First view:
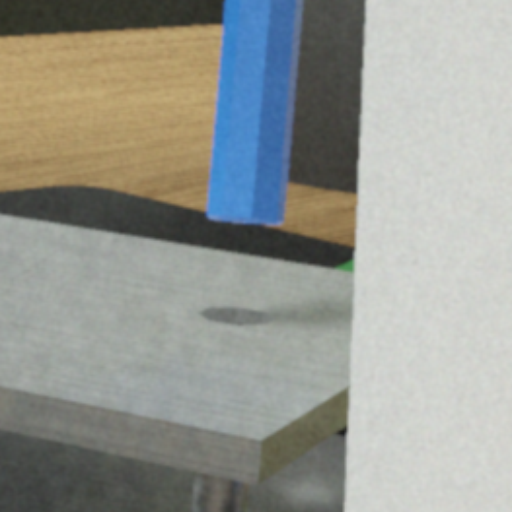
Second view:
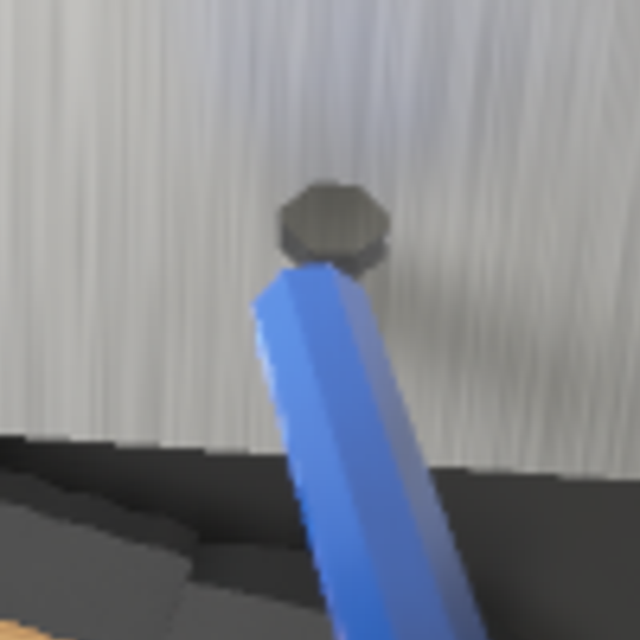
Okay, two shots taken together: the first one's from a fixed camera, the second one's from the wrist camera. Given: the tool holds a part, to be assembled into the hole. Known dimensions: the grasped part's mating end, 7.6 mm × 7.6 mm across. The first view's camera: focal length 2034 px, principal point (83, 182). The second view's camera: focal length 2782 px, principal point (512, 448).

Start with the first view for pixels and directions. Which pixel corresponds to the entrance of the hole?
(236, 316)
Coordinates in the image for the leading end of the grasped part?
(245, 222)
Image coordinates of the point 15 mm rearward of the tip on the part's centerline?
(257, 80)
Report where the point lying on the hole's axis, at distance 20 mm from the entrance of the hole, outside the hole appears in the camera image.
(252, 131)
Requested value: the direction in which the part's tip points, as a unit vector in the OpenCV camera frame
[-0.09, 1.00, -0.03]
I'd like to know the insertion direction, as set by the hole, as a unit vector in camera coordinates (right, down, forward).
[-0.07, 0.98, 0.17]
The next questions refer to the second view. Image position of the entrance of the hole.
(334, 232)
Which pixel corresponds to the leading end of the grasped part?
(309, 313)
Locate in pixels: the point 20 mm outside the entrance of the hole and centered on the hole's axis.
(321, 383)
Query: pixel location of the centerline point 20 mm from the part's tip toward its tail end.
(355, 461)
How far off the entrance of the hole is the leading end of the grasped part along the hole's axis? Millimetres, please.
10.5 mm
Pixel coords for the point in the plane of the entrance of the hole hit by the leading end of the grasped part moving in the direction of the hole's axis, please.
(317, 237)
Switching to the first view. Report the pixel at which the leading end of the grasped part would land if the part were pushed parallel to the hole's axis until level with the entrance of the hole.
(237, 318)
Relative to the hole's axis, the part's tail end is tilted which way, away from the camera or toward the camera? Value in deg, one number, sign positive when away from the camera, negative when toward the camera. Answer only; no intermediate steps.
12
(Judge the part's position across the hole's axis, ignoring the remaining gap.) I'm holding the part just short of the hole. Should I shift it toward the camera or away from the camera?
I should shift it away from the camera.
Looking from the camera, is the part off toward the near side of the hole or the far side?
Near side
